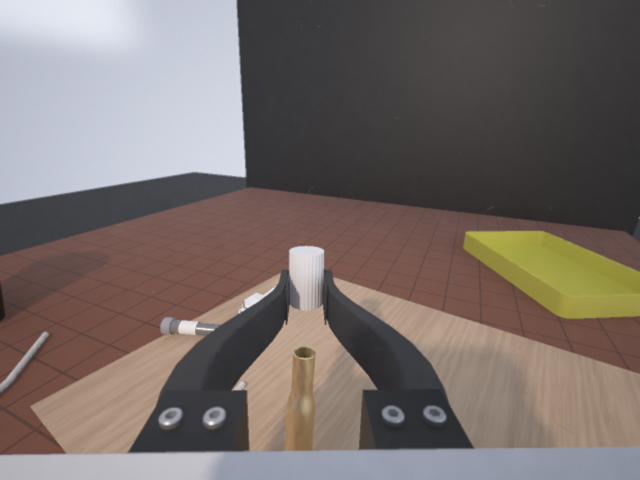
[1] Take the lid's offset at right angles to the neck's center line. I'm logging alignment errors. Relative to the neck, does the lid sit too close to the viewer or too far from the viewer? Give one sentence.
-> It sits too far from the viewer.
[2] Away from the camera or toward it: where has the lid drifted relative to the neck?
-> Away from it
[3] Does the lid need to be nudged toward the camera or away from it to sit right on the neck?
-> Toward it
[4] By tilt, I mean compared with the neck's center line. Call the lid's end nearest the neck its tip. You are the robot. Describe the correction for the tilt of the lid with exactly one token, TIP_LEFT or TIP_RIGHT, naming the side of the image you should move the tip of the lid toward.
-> TIP_LEFT
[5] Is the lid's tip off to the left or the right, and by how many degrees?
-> The right, 3°
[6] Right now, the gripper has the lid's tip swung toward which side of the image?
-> Right
